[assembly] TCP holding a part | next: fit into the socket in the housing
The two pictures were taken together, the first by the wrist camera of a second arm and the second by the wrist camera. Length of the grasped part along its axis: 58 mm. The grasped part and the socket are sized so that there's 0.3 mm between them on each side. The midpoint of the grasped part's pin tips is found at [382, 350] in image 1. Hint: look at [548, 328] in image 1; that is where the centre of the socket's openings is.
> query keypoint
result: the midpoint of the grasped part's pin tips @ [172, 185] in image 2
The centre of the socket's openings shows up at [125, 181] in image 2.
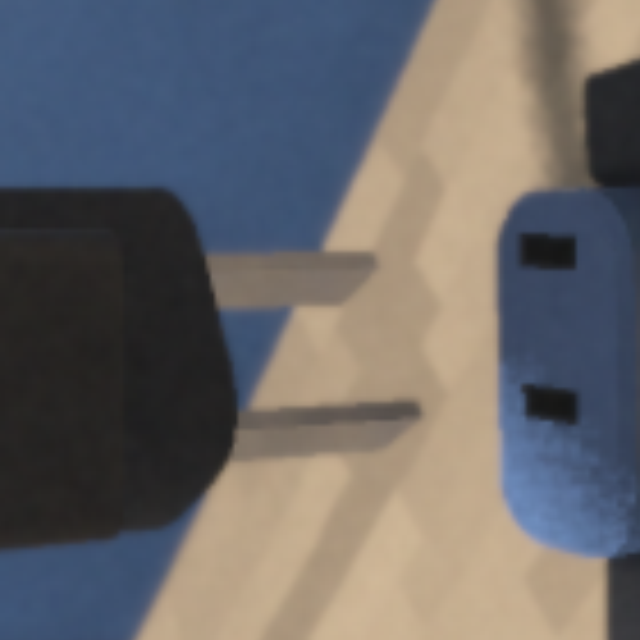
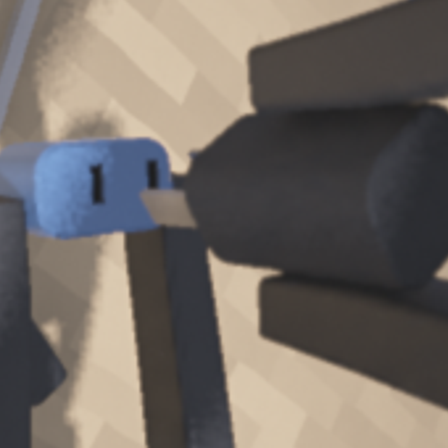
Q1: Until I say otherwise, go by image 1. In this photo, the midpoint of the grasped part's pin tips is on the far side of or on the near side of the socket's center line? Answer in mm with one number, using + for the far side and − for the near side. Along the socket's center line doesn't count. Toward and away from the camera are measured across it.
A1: 0
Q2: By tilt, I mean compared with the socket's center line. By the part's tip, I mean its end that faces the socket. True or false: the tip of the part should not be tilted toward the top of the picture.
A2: False
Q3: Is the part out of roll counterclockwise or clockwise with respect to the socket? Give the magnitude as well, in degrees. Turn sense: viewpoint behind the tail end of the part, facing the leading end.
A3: counterclockwise, 30 degrees
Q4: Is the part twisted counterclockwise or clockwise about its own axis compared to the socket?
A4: counterclockwise
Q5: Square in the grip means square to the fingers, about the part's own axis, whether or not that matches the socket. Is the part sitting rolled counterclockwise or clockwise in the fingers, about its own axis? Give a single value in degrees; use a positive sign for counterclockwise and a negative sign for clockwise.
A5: +30
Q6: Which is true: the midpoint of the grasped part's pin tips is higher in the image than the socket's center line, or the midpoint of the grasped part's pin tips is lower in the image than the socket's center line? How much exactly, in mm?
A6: lower, 1 mm
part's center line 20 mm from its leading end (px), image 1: [149, 360]
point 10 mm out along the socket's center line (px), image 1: [451, 337]
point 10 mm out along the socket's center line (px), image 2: [154, 183]
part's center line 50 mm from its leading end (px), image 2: [388, 194]
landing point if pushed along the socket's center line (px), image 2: [123, 182]
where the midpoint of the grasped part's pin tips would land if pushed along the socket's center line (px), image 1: [549, 334]
